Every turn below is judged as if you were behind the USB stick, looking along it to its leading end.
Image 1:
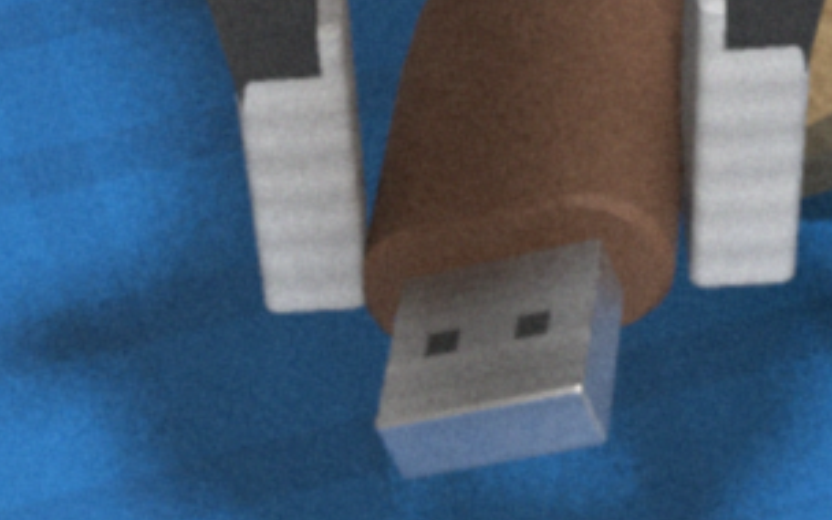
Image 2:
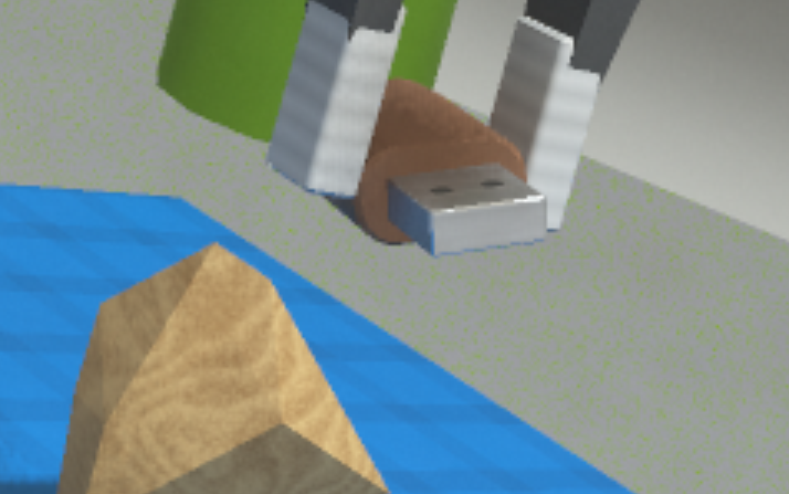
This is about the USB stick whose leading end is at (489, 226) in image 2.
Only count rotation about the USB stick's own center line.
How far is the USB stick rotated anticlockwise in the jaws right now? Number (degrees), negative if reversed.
-18
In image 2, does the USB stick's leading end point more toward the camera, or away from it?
toward
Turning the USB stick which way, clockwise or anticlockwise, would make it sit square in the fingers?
anticlockwise
